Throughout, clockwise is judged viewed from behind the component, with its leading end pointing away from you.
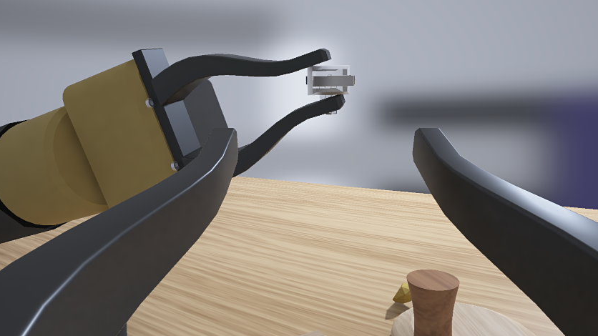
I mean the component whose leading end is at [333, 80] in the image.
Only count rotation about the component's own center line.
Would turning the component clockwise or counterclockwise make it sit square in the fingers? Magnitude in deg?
18 degrees clockwise
